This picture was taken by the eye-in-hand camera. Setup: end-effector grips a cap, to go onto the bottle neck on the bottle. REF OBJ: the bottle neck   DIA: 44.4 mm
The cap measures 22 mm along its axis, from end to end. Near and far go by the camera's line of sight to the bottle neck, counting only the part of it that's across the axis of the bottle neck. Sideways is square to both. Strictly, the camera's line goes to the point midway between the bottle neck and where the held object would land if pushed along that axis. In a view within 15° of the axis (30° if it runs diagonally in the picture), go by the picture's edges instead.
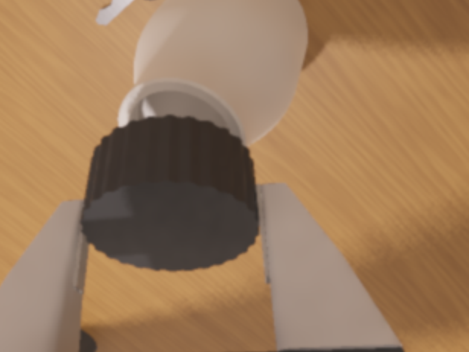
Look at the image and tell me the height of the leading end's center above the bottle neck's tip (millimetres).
16.1
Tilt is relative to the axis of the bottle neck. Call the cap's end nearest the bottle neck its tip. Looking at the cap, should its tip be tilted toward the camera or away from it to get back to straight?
away
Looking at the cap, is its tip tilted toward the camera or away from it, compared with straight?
toward
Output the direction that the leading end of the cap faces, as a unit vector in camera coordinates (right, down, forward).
[0.02, -0.79, 0.61]
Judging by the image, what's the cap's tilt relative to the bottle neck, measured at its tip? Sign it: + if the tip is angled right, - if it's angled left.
-19°
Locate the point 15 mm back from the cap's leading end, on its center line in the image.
x=170, y=212
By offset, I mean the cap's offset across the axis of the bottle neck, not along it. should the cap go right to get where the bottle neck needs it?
no
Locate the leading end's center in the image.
x=172, y=170
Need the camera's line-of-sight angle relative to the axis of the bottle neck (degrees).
40
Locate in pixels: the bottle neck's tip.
x=179, y=138
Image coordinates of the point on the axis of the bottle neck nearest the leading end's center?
x=163, y=169
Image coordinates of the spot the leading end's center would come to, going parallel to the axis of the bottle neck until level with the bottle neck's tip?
x=187, y=140
